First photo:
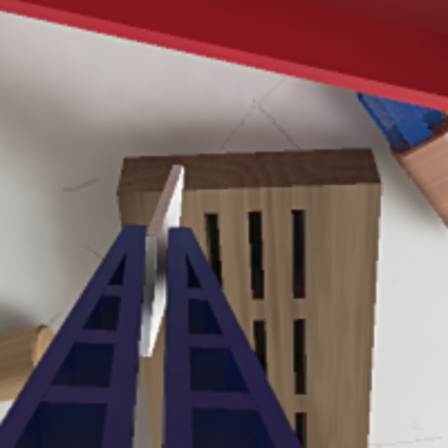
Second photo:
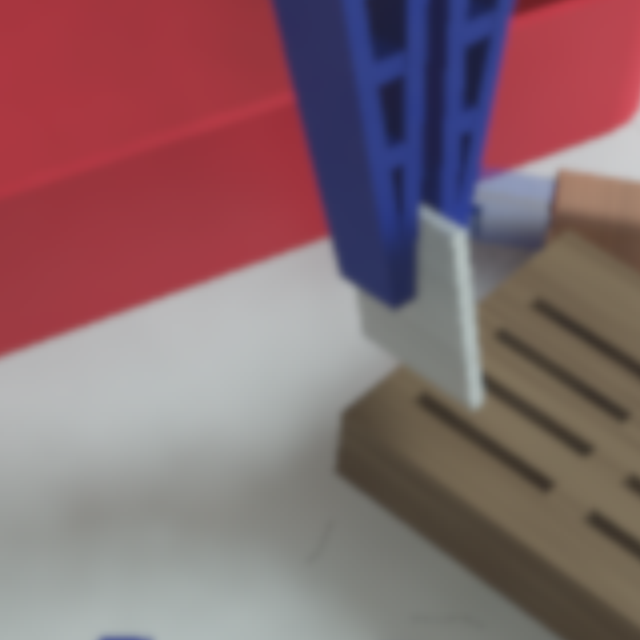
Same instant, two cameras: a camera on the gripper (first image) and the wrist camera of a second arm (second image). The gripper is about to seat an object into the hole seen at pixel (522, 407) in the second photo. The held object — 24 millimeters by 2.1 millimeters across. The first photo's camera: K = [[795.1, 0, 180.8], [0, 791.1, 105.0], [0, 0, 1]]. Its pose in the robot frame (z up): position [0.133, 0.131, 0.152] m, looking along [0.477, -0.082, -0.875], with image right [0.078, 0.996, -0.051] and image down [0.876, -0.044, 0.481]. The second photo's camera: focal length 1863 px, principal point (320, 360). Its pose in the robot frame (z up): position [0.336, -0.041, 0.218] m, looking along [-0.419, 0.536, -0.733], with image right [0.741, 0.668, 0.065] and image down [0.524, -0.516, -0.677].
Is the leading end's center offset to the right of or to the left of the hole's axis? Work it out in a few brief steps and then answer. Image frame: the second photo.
Leading end at (420, 368), hole at (522, 407)
Gap along the axis ≈ 3.3 mm
Pushed straight in, it lands at (418, 383)
Its miss has a component of 106.9 px to the left
Scale that way ≈ 6.8 px/mm
Offset = 106.9 / 6.8 = 15.7 mm
So: Left
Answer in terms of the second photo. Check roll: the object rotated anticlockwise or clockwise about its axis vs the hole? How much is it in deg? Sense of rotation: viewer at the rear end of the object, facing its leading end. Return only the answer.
Clockwise, 8 degrees
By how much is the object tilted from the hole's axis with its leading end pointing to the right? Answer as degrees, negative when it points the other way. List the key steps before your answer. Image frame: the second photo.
Leading end at (420, 368)
10 mm back along its center line: (414, 318)
If it were straight, that would be at (428, 321)
The difference has a component of 14.4 px to the left
At about 7.0 px/mm, that's 14.4 / 7.0 = 2.1 mm
Its rear end leans asin(2.1 / 10) = 12° that way, so its leading end points to the right
So: 12
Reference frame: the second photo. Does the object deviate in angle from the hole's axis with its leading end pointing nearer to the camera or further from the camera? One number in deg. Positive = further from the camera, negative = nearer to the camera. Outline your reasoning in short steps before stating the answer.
Leading end at (420, 368)
10 mm back along its center line: (414, 318)
If it were straight, that would be at (428, 321)
The difference has a component of 2.0 px further from the camera
At about 5.0 px/mm, that's 2.0 / 5.0 = 0.4 mm
Its rear end leans asin(0.4 / 10) = 2° that way, so its leading end points nearer to the camera
So: -2
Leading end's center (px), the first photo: (174, 217)
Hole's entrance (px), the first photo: (214, 257)
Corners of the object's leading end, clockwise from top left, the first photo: (173, 164), (183, 165), (175, 268), (166, 267)
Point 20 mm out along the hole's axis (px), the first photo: (212, 322)
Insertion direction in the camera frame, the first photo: [0.05, -0.48, 0.88]
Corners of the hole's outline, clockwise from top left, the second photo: (451, 368), (463, 357), (596, 447), (584, 459)
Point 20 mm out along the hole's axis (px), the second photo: (543, 312)
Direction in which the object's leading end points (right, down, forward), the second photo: [0.13, 0.73, 0.67]
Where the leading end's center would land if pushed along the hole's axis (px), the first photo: (175, 208)
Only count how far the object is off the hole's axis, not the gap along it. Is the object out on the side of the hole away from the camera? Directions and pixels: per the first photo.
No
